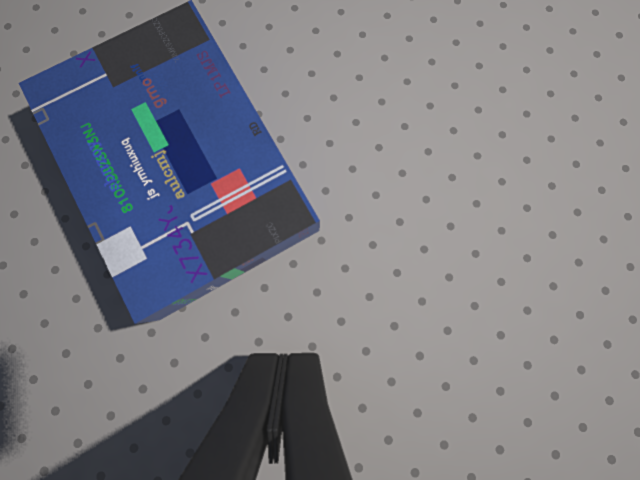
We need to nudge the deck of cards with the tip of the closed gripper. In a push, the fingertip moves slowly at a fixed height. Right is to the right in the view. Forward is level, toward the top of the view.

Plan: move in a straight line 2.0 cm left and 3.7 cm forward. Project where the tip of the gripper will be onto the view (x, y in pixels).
(222, 246)

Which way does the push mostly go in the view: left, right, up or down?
up

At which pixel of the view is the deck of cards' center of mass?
(175, 160)

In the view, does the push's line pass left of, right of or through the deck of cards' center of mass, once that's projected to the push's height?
Through it

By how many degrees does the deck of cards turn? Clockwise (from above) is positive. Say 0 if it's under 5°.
0
